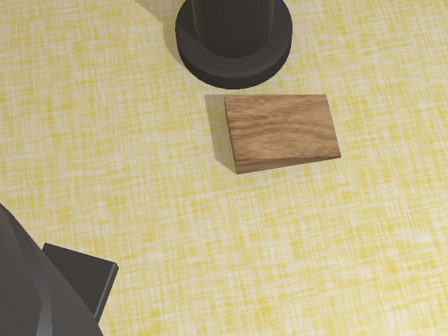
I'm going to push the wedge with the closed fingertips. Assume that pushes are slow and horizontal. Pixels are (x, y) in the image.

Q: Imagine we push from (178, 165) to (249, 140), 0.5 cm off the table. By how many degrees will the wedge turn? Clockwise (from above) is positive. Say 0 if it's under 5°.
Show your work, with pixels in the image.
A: In the image, it goes mostly right.
The center of mass is at (268, 131).
The push's line passes through the center of mass.
Pushing right, through the center of mass, slides it with almost no turn.
Answer: 0
